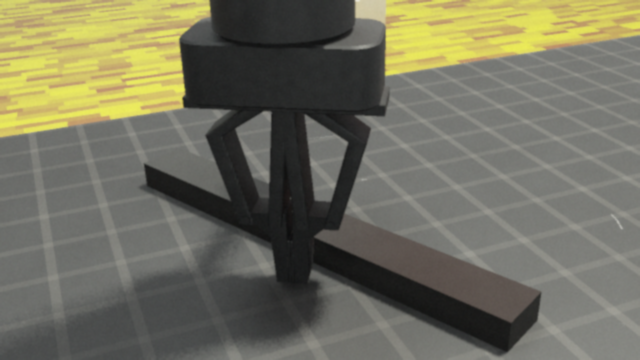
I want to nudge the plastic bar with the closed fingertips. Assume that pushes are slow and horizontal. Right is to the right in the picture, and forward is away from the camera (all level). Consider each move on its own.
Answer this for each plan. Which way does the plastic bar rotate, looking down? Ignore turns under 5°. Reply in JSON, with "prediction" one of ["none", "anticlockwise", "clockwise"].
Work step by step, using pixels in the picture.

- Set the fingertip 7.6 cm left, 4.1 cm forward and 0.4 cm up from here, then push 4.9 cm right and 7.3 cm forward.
Center of mass: (310, 229)
Path: (166, 229) to (259, 171)
Looking along the push, its line passes 7.1 cm left of the center of mass.
Pushing on the left turns it clockwise.
Answer: {"prediction": "clockwise"}

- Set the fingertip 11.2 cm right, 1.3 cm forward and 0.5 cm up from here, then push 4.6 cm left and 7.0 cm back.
Center of mass: (310, 229)
Path: (501, 248) to (435, 332)
Looking along the push, its line passes 10.2 cm left of the center of mass.
Pushing on the left turns it clockwise.
Answer: {"prediction": "clockwise"}

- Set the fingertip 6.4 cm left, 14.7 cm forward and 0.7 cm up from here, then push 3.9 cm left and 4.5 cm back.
Center of mass: (310, 229)
Path: (210, 148) to (141, 178)
Looking along the push, its line passes 12.4 cm right of the center of mass.
Pushing on the right turns it counterclockwise.
Answer: {"prediction": "anticlockwise"}

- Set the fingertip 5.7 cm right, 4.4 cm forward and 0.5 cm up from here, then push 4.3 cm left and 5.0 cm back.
Center of mass: (310, 229)
Path: (393, 221) to (320, 271)
Looking along the push, its line passes 3.4 cm left of the center of mass.
Pushing on the left turns it clockwise.
Answer: {"prediction": "clockwise"}

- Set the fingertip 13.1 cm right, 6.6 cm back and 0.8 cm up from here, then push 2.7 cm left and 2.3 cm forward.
Center of mass: (310, 229)
Path: (584, 339) to (511, 308)
The line of the push goes through the center of mass.
That leaves almost no lever to turn it.
Answer: {"prediction": "none"}
